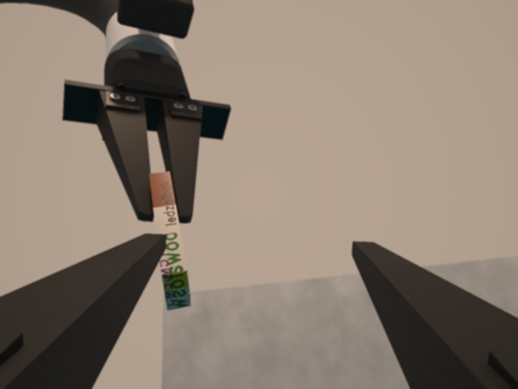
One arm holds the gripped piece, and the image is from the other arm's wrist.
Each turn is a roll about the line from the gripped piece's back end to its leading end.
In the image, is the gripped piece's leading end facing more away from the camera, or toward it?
Toward
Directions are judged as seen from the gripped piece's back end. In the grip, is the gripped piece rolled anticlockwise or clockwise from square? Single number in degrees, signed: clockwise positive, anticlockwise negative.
15.2
